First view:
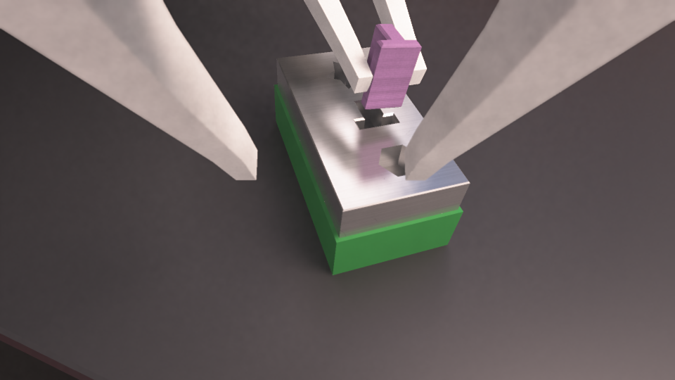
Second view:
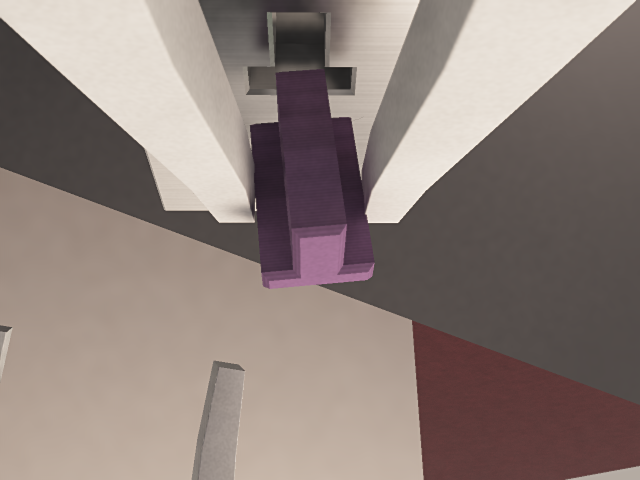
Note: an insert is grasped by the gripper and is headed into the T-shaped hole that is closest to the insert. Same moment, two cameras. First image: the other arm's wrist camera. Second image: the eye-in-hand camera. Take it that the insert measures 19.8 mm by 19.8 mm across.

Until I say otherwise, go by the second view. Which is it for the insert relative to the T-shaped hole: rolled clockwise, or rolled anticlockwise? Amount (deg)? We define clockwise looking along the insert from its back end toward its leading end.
0 deg
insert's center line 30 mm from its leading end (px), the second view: [316, 238]
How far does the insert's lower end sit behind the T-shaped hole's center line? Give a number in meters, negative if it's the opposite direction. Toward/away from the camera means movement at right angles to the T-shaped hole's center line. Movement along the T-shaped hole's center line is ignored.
0.0013
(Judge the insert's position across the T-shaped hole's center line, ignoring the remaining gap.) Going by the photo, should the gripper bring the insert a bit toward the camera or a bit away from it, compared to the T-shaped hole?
A bit toward the camera, 1.3 mm.
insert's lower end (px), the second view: [299, 101]
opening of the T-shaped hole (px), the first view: [371, 112]
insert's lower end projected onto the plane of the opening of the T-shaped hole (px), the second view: [300, 61]
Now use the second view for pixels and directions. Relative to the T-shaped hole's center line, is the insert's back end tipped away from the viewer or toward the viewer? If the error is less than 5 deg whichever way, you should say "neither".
neither
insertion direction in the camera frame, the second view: [-0.01, -0.87, 0.49]
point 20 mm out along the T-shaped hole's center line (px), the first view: [376, 79]
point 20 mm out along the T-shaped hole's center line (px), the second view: [298, 138]
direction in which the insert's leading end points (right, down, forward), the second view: [-0.11, -0.87, 0.48]
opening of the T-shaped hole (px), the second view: [299, 56]
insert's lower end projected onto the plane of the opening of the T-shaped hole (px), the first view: [372, 114]
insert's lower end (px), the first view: [375, 97]
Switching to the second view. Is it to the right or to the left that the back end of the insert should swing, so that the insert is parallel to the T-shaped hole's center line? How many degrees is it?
left, 6 deg
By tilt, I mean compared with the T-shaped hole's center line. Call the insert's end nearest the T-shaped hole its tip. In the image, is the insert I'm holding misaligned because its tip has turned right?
No
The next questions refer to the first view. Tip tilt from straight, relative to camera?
2° toward the camera.
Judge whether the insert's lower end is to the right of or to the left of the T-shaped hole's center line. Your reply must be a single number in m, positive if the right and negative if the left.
0.0007
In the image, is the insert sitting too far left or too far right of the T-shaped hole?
Right
